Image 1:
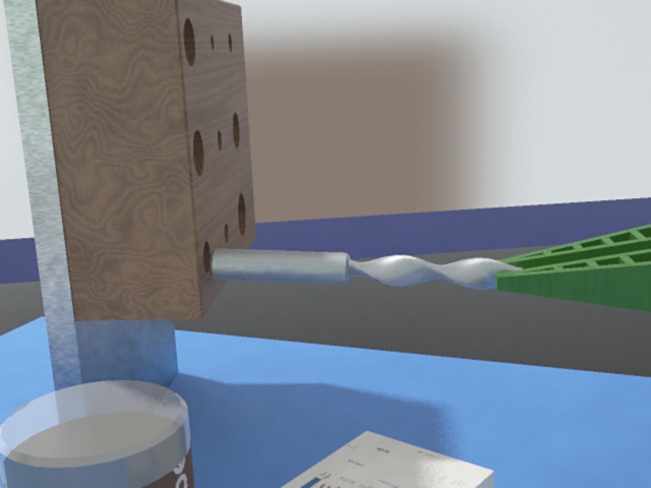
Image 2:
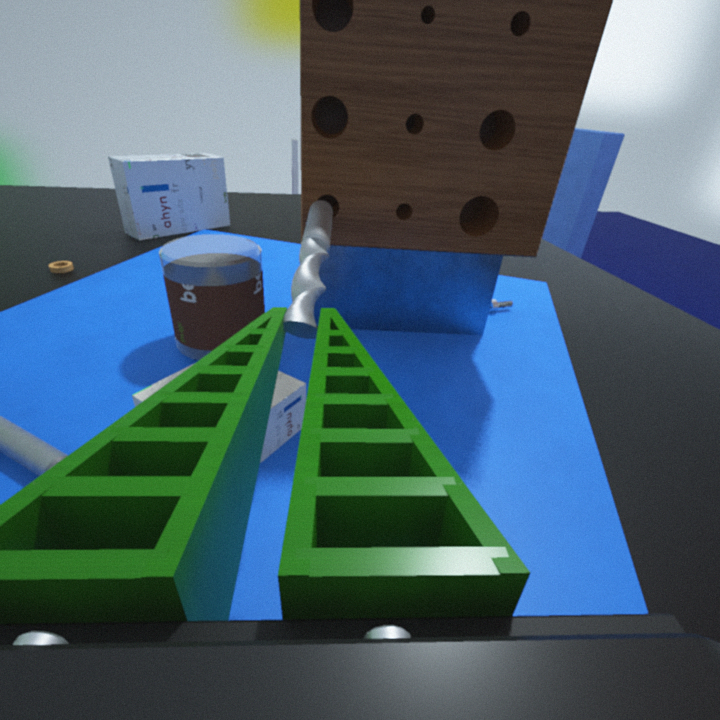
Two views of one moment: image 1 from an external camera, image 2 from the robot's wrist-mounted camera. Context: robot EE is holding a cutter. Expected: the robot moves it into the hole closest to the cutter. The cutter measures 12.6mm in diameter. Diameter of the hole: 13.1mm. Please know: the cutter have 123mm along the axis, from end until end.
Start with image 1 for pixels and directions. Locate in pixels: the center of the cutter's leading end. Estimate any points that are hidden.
(212, 263)
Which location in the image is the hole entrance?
(207, 257)
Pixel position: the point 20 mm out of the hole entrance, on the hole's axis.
(255, 255)
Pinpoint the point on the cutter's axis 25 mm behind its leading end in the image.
(273, 266)
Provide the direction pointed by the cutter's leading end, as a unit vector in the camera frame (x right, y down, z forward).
[-1.00, -0.03, 0.07]
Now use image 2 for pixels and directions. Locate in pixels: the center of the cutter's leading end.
(321, 211)
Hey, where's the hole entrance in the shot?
(327, 206)
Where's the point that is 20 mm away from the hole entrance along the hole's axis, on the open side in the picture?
(326, 215)
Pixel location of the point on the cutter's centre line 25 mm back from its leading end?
(318, 226)
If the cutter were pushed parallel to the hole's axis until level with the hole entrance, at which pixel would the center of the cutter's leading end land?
(321, 210)
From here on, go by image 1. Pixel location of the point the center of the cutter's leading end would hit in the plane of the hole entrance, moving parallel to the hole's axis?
(205, 263)
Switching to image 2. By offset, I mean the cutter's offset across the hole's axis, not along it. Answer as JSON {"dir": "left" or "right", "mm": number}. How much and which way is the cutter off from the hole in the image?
{"dir": "left", "mm": 3.3}
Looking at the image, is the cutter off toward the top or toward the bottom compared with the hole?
It's off toward the bottom of the image.
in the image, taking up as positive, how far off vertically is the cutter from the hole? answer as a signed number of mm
-1.8 mm
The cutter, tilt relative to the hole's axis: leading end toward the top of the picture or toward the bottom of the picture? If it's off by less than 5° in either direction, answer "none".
none
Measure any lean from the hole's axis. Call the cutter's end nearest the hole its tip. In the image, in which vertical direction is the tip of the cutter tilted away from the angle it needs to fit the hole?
Up
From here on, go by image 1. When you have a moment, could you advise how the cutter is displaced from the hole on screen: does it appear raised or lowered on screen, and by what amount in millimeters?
Lowered, 2.8 mm
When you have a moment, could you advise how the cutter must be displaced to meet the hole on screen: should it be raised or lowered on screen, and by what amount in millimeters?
Raised, 2.8 mm
